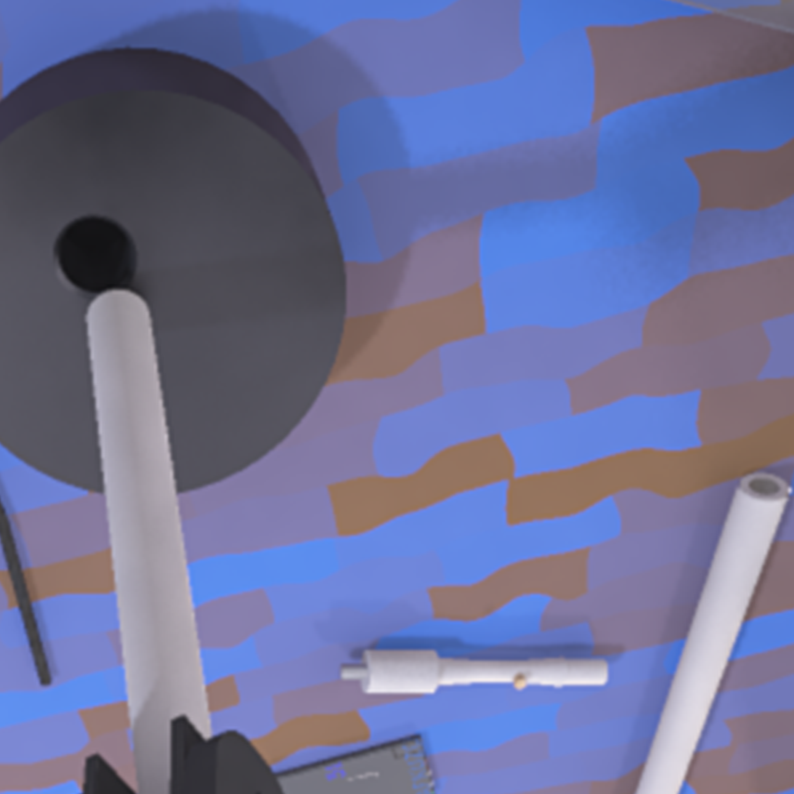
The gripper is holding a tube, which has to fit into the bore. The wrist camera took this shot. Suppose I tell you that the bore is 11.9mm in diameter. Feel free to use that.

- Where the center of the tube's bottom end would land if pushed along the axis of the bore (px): [117, 309]
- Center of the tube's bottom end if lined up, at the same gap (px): [95, 267]
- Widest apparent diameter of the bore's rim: 76 px
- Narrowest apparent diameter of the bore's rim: 73 px

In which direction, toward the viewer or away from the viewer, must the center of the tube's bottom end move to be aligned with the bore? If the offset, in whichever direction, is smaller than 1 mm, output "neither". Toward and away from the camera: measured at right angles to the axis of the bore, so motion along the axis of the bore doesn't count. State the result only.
Toward

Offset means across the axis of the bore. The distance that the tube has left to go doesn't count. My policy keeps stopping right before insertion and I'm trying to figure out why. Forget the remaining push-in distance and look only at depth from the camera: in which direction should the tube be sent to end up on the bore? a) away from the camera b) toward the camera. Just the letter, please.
b

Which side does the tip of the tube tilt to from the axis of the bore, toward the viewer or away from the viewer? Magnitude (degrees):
Toward, 9°

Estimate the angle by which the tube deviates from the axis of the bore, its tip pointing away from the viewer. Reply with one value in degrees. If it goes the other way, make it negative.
-9

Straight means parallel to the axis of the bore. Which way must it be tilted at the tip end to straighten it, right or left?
right

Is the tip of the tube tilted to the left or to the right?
The tip is tilted to the left.
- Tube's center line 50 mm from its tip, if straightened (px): [132, 495]
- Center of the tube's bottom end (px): [118, 318]
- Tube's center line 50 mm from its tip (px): [146, 541]
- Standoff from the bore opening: 0.31 cm
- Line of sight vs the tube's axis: 36°
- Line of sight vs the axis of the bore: 24°
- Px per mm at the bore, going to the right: 6.3
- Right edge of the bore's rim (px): [132, 256]

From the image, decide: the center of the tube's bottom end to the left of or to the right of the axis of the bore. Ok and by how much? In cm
Right, 0.30 cm

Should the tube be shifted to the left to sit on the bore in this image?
Yes
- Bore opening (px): [95, 258]
